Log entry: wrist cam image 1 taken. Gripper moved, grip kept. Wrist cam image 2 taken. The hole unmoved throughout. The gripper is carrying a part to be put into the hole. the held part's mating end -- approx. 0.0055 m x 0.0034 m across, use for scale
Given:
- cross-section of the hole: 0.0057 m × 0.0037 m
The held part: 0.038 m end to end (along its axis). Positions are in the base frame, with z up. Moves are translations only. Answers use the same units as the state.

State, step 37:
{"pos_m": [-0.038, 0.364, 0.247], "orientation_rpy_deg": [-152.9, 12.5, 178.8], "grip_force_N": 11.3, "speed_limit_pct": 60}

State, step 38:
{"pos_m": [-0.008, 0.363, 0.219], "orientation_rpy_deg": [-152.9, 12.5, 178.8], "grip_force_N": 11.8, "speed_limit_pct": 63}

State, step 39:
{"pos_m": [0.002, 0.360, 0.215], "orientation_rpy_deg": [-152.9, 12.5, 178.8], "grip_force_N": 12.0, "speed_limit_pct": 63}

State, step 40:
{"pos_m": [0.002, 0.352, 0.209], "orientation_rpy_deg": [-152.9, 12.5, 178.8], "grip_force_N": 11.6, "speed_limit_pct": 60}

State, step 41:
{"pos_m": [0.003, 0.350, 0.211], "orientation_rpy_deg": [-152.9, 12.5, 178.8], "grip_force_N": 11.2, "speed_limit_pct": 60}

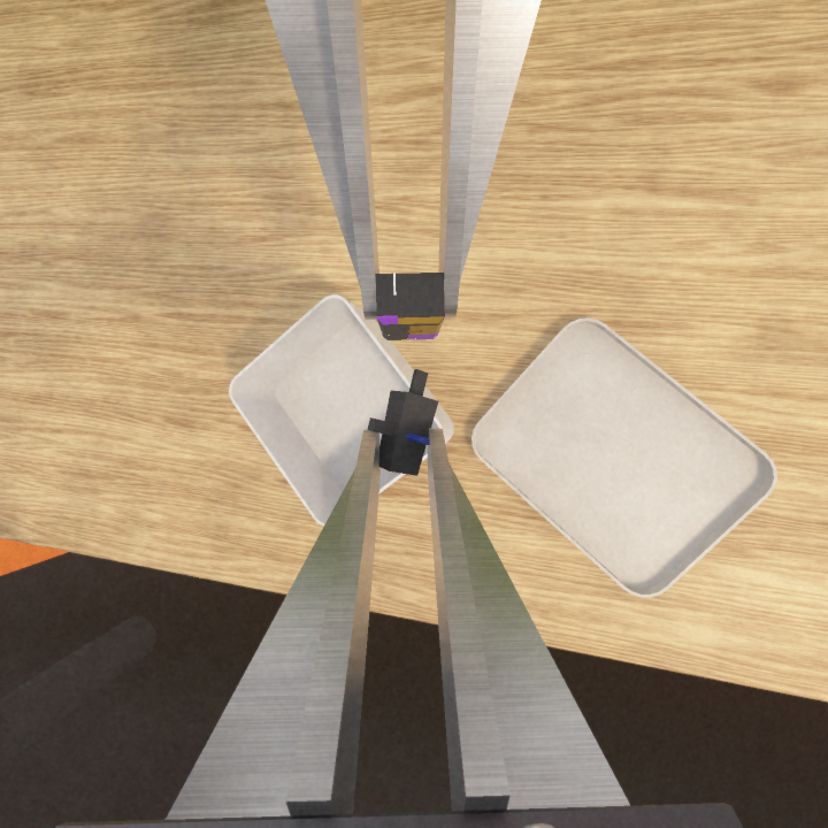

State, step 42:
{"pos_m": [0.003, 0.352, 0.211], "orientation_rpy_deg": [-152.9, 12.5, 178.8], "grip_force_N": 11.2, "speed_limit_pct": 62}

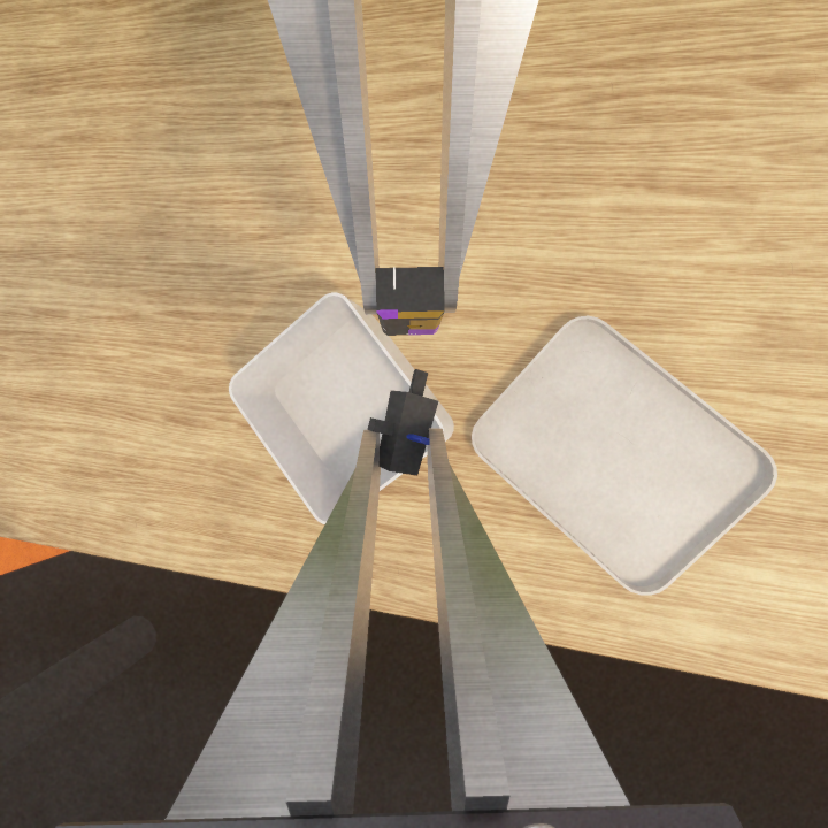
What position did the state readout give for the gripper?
[0.003, 0.352, 0.211]
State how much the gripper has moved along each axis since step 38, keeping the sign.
[0.011, -0.011, -0.008]
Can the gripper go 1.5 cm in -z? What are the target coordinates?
[0.003, 0.352, 0.196]
